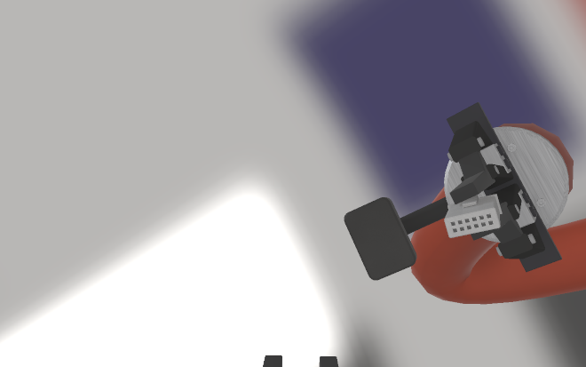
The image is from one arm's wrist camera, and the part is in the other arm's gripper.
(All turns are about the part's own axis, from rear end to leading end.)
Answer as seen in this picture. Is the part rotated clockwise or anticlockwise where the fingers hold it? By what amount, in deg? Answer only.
clockwise, 11.8°
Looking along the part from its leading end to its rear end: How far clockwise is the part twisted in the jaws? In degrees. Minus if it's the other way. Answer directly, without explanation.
11.8
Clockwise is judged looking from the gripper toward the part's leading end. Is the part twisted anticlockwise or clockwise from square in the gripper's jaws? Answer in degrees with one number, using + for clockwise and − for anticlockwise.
-11.8
